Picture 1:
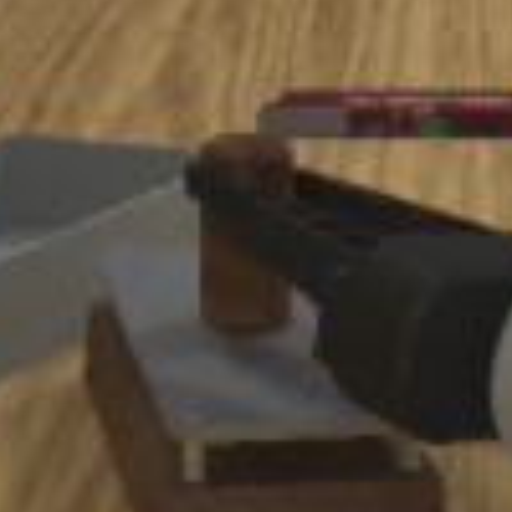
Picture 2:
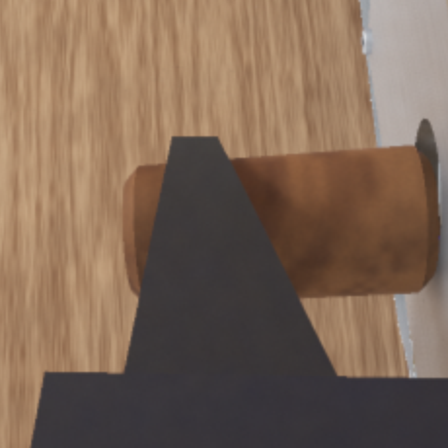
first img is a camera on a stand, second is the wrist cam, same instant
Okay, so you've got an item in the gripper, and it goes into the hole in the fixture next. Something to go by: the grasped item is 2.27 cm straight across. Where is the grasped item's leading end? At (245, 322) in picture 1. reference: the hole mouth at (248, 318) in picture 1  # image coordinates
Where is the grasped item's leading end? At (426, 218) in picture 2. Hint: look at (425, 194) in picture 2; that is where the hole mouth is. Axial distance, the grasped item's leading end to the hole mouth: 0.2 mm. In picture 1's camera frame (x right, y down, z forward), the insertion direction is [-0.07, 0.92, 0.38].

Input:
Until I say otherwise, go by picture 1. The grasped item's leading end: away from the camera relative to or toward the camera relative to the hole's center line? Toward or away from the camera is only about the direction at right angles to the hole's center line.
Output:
toward

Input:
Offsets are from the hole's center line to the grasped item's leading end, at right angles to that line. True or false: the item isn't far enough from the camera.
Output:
True

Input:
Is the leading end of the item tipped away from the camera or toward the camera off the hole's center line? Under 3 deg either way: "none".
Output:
none
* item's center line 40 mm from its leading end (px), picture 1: (247, 165)
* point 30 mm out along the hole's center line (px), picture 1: (248, 201)
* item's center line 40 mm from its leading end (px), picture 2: (166, 234)
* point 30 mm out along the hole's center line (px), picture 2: (229, 207)
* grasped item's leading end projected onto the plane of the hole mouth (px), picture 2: (428, 218)
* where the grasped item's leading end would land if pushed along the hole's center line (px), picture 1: (245, 323)
